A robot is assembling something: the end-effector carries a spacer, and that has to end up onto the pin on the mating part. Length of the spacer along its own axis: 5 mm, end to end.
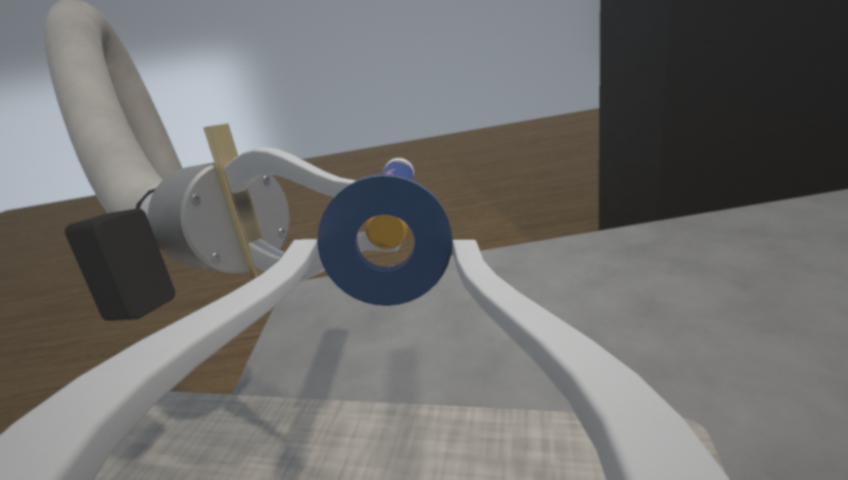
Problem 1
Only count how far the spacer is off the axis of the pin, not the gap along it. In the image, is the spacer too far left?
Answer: No
